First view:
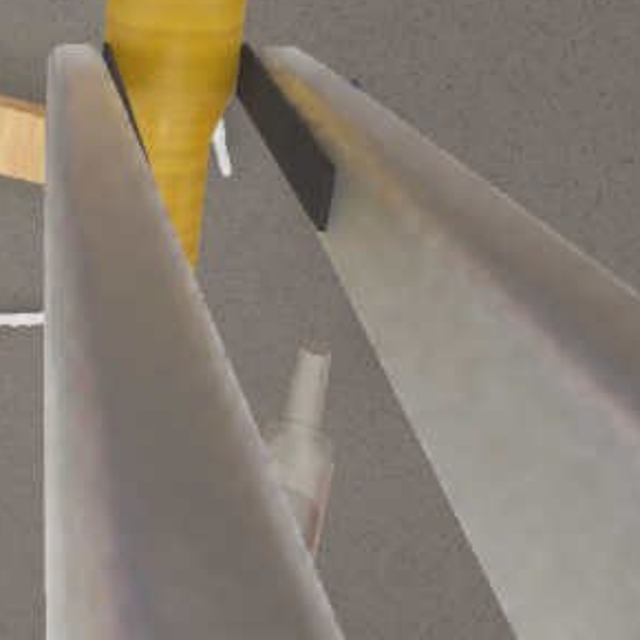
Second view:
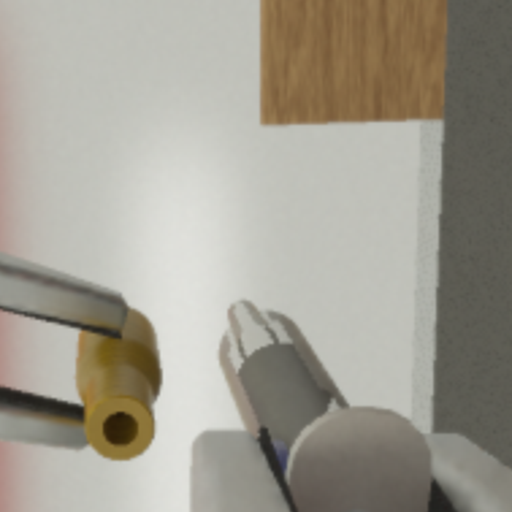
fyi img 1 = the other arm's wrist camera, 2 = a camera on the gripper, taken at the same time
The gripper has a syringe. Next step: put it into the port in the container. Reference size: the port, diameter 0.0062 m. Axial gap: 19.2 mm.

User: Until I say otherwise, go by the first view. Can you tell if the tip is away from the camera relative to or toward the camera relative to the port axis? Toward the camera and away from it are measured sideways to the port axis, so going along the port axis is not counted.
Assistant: away

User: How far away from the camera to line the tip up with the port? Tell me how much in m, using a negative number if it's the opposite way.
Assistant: -0.0185

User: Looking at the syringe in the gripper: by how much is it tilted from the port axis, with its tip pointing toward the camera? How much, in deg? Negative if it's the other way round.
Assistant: 2
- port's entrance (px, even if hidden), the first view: (150,265)
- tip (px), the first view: (316,347)
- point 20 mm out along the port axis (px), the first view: (139,388)
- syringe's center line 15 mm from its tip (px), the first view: (301,425)
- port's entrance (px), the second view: (120,429)
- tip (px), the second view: (242,314)
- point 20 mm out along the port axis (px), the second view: (121,473)
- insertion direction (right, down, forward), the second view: [0.01, -0.37, 0.93]
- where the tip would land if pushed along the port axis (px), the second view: (229,284)
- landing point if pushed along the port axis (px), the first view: (334,235)
